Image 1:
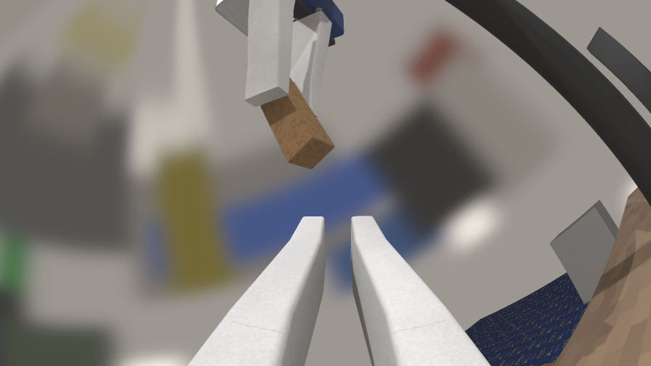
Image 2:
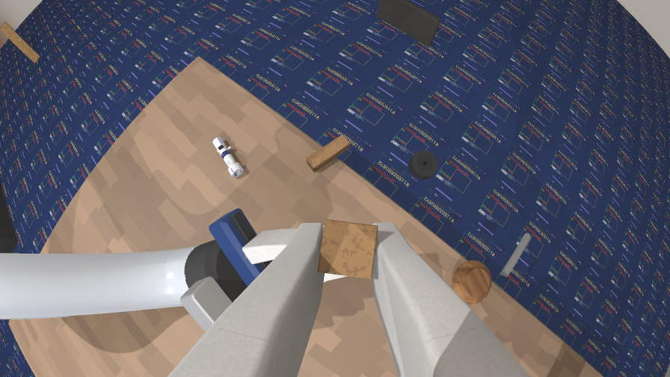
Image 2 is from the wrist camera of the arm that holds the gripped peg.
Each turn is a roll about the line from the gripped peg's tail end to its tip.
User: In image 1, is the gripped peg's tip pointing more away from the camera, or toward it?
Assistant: toward
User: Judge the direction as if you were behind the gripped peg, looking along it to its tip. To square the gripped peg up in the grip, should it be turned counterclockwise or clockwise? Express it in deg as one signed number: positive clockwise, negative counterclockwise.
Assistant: -8
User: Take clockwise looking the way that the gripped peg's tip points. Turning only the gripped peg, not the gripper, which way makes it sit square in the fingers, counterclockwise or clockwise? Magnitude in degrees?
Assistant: 8 degrees counterclockwise
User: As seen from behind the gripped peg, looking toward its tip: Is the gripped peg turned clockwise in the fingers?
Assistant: yes
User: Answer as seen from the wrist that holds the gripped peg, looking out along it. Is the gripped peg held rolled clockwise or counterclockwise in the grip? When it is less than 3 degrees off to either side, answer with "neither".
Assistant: clockwise
